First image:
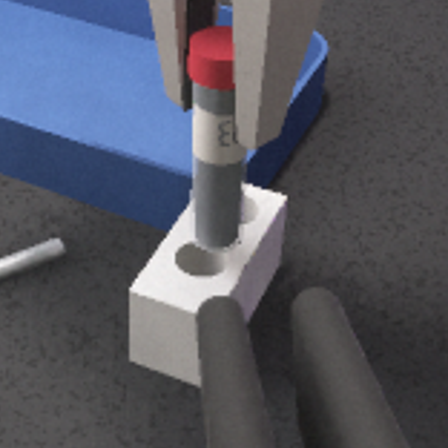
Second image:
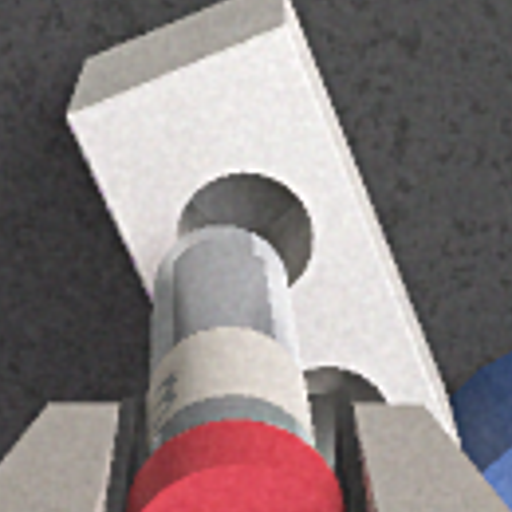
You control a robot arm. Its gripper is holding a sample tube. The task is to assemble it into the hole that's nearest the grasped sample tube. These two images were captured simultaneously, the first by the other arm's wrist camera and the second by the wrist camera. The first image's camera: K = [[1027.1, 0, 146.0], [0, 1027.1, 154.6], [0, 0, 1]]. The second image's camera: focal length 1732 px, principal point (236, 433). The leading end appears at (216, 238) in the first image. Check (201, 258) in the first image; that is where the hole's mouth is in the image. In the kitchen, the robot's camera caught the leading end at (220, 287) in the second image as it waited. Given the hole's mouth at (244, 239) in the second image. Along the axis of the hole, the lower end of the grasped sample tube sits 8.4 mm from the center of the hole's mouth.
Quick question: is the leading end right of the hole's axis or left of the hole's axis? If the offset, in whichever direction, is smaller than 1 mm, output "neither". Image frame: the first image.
Right
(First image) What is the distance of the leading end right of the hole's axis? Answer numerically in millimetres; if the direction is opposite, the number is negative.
4.0
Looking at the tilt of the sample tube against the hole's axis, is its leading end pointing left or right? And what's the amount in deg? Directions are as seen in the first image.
Right, 1 degree
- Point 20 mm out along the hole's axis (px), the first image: (204, 207)
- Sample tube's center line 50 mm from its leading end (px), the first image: (222, 93)
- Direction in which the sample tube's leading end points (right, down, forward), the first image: [0.01, 0.81, 0.58]
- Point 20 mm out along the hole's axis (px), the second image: (245, 298)
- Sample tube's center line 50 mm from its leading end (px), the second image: (232, 483)
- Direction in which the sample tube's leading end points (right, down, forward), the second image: [-0.03, -0.42, 0.91]
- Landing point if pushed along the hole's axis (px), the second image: (221, 262)
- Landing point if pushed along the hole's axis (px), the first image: (214, 259)
